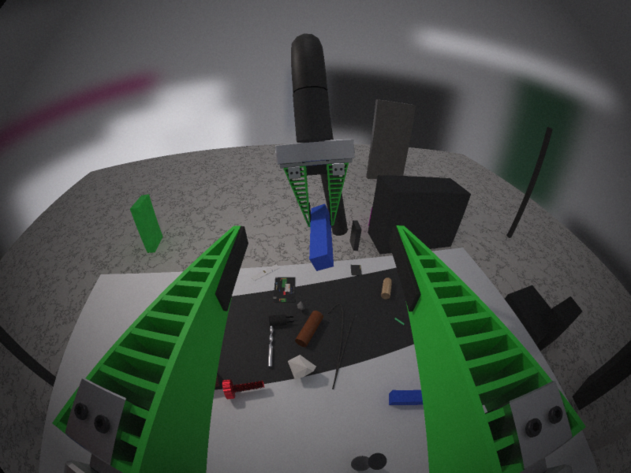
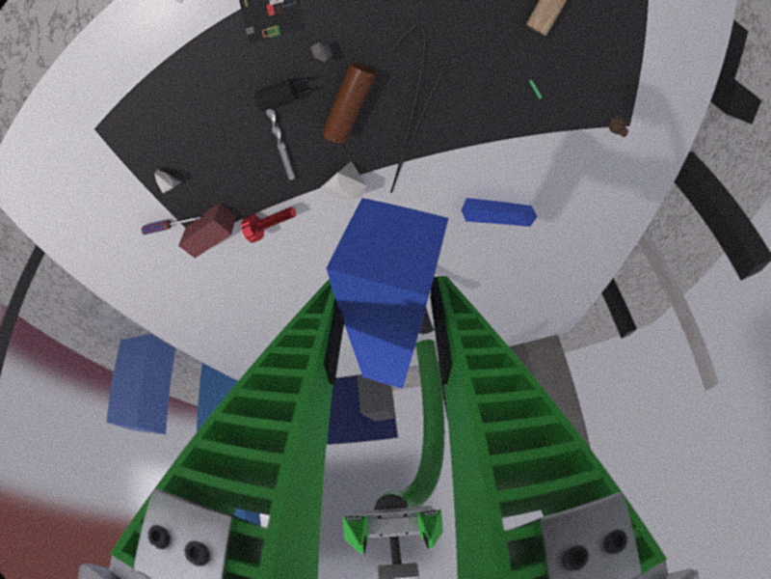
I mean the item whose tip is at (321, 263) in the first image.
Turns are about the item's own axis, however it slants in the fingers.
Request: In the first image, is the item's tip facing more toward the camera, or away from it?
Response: Toward

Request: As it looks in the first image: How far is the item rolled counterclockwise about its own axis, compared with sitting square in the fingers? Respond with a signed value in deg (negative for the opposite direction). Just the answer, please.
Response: 17.0

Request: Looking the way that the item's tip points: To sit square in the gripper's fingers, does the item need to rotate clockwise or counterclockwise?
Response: Counterclockwise

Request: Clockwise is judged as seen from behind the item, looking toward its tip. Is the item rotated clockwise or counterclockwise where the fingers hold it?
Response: Clockwise
